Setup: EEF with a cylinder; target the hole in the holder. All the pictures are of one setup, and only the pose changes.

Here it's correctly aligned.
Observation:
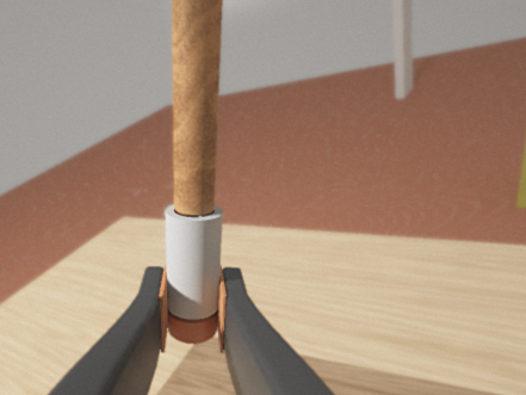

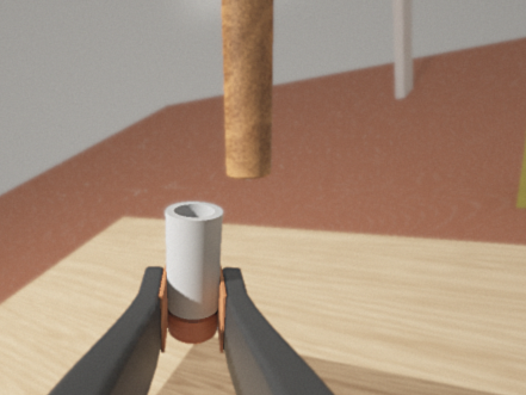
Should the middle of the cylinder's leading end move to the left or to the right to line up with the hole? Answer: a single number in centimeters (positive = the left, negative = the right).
1.21
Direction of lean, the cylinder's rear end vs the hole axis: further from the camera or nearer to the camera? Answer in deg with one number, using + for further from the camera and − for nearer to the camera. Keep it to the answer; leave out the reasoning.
4
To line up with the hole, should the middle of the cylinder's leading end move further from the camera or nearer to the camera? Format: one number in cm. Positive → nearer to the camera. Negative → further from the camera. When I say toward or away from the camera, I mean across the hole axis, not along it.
-0.48
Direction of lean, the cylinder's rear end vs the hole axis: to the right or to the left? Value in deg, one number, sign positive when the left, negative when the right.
5
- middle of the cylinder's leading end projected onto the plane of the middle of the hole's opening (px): (245, 219)

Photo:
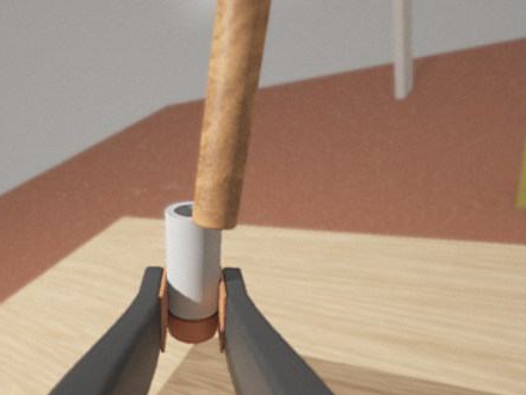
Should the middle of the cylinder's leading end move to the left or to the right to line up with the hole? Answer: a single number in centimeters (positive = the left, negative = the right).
0.46
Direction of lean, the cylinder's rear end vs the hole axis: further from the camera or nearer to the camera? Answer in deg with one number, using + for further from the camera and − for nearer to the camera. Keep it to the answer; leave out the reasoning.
9
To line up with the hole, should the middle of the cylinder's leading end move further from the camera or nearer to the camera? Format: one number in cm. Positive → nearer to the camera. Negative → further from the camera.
-1.24
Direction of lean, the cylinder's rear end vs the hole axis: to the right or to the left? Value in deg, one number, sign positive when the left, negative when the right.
-6
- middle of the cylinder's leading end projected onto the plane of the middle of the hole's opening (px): (213, 229)

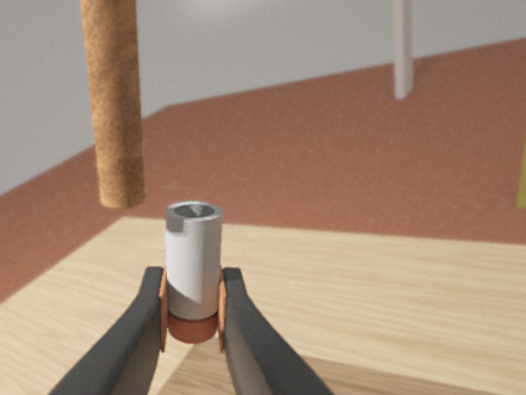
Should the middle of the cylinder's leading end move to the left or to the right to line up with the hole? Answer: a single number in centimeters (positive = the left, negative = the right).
-1.63
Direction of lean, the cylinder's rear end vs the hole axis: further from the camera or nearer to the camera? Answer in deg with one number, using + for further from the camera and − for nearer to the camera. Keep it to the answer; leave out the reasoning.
0
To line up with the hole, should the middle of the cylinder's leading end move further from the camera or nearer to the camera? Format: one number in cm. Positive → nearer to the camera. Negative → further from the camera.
-0.56
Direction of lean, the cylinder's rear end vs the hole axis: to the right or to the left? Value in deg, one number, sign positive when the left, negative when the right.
0
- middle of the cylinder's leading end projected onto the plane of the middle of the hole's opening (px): (124, 219)

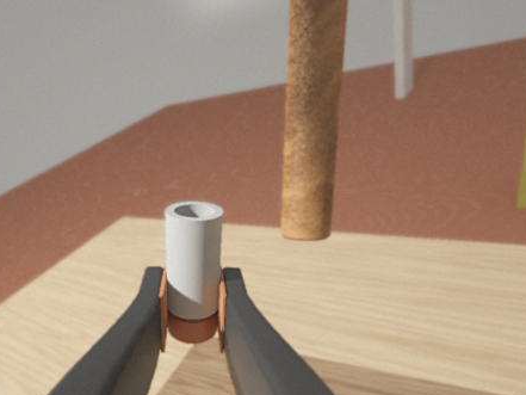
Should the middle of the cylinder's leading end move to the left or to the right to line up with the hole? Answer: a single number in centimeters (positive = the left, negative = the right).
2.47
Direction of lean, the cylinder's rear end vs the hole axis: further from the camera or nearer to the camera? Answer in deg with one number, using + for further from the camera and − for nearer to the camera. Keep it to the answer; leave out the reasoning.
12
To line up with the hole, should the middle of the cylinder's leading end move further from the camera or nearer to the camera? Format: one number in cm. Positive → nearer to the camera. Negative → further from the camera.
-1.54
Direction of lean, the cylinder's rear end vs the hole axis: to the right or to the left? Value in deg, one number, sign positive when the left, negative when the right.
4
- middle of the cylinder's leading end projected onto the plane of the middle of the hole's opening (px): (304, 242)

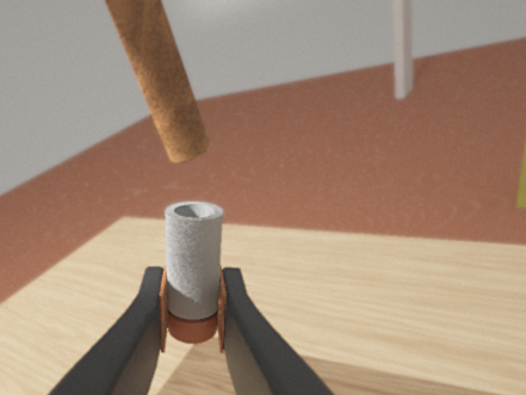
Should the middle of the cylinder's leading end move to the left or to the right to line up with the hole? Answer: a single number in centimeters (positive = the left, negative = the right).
-0.09
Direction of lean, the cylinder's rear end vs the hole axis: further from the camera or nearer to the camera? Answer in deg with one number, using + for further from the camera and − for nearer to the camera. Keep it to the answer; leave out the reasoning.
-7
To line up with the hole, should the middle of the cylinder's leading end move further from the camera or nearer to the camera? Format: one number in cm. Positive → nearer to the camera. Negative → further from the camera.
-0.13
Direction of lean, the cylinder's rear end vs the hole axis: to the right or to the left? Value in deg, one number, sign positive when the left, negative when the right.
21
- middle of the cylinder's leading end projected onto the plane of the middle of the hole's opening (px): (190, 212)

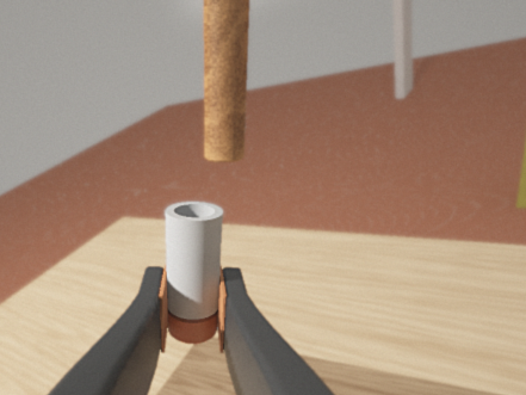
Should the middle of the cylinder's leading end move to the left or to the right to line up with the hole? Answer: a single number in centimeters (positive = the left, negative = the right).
0.69
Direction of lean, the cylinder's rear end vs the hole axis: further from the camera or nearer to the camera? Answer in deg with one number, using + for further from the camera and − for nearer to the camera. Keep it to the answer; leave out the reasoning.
2
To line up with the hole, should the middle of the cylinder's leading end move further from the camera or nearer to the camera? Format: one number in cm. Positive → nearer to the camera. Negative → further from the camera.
0.76
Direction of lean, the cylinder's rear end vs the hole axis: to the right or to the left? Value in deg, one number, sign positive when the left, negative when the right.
2
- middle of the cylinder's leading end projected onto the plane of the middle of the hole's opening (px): (222, 201)
